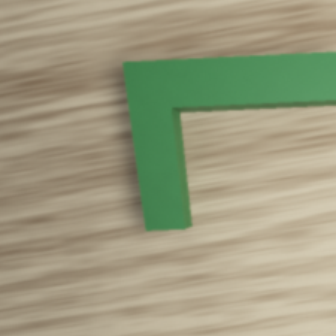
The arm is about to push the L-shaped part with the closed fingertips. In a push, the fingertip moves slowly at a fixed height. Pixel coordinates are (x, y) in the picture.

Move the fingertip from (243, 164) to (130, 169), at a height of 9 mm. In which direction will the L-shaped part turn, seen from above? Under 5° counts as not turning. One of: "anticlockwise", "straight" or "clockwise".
clockwise
